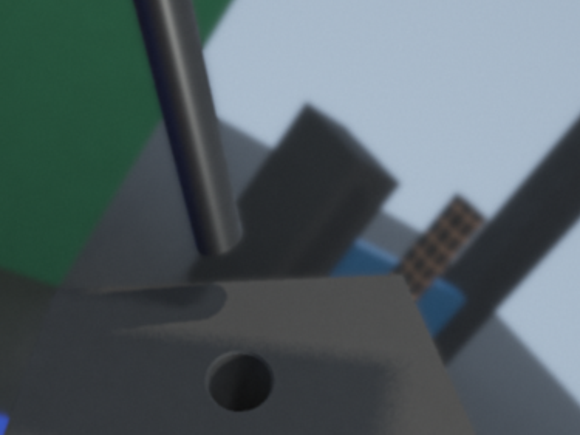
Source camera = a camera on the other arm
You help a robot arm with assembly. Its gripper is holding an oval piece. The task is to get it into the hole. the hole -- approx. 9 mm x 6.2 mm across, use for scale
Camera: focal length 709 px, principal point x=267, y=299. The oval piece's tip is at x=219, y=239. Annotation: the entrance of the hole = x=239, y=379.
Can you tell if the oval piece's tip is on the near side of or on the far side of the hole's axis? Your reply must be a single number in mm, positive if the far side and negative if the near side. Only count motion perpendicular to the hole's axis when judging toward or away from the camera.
15.3
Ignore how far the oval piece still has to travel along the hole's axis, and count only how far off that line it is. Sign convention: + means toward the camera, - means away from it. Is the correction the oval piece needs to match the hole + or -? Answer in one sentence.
The correction is +.
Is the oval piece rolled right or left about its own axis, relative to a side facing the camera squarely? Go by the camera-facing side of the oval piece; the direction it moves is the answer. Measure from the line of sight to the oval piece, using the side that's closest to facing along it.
Left
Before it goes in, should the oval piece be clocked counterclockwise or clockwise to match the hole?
counterclockwise
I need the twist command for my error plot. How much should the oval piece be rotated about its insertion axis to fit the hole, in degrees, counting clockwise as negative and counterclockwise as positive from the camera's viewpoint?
13°
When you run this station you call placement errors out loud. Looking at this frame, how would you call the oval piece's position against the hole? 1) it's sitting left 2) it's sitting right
1
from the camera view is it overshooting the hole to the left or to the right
to the left
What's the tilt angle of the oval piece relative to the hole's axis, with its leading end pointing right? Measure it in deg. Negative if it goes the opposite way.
10
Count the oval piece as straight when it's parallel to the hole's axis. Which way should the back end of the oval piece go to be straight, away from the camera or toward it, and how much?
Toward the camera, 3 degrees.
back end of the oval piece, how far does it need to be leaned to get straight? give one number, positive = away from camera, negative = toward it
-3°
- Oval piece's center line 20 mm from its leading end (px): x=175, y=52
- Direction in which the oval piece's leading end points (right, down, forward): [0.18, 0.85, 0.49]
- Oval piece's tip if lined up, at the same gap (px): x=237, y=315
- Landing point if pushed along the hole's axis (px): x=222, y=296
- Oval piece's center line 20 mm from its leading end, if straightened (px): x=209, y=51
